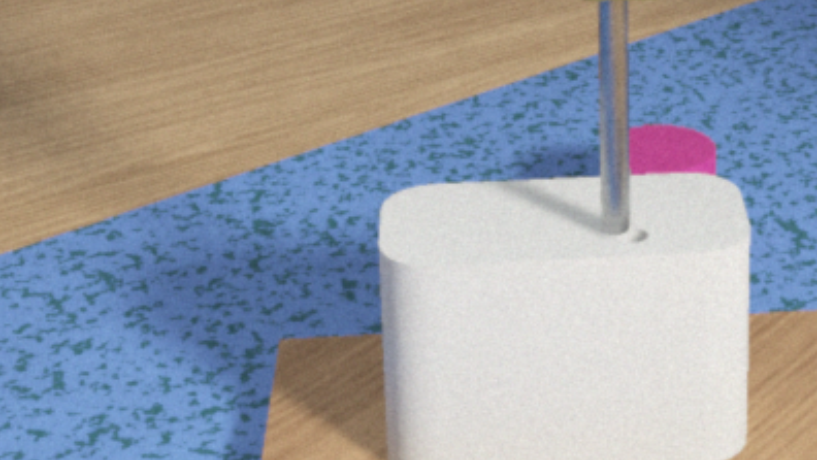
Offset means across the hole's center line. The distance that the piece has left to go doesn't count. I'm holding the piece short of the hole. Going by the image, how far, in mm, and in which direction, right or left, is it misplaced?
3.2 mm, left
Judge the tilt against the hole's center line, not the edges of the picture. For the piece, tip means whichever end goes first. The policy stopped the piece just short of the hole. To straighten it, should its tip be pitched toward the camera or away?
Its tip should be pitched toward the camera.
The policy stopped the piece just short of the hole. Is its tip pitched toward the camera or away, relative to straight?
Its tip is pitched away from the camera.
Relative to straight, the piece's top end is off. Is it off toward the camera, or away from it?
toward
